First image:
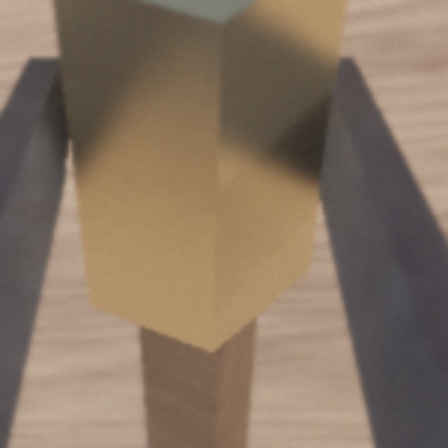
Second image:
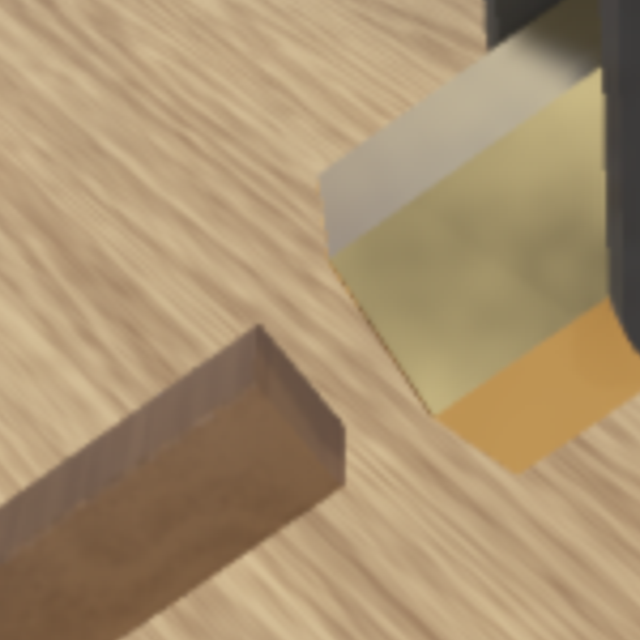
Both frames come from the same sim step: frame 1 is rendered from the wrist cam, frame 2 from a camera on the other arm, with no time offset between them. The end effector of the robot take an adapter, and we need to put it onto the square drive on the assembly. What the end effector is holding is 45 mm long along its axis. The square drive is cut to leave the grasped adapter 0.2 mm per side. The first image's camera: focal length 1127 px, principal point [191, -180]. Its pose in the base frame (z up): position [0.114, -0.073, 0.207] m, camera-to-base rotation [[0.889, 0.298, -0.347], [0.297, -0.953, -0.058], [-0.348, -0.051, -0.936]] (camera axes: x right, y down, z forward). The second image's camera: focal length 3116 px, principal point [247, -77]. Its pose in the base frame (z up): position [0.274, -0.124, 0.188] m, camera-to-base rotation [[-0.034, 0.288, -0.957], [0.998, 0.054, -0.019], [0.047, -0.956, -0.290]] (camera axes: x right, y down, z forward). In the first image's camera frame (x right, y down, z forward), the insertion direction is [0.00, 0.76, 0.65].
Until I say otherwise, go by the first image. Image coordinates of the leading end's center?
[190, 231]
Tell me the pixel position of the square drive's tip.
[199, 287]
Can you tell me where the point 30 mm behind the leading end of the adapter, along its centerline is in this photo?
[190, 28]
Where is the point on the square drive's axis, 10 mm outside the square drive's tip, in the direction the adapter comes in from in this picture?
[200, 234]
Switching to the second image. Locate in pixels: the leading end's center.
[413, 325]
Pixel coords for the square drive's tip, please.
[300, 404]
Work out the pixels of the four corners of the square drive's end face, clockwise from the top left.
[257, 320], [345, 424], [344, 490], [253, 382]
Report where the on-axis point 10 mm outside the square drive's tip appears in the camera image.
[423, 318]
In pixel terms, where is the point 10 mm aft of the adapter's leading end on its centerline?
[538, 239]
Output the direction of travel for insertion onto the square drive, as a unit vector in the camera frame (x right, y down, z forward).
[-0.79, 0.58, 0.20]
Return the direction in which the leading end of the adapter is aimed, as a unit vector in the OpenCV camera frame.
[-0.79, 0.58, 0.20]
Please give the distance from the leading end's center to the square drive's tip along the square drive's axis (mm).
8.9 mm
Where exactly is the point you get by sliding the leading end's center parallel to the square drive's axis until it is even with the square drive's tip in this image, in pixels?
[305, 401]
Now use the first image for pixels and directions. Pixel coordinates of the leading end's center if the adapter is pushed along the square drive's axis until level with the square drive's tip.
[190, 277]
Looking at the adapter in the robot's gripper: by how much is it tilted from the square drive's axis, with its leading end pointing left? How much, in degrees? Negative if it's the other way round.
0
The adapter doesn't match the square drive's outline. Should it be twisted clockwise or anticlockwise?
clockwise
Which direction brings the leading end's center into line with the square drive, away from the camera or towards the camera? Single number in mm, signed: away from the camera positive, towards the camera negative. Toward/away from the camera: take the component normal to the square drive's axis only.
-1.0
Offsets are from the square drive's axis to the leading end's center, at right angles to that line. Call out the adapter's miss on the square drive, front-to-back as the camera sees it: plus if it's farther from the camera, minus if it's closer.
+1.0 mm
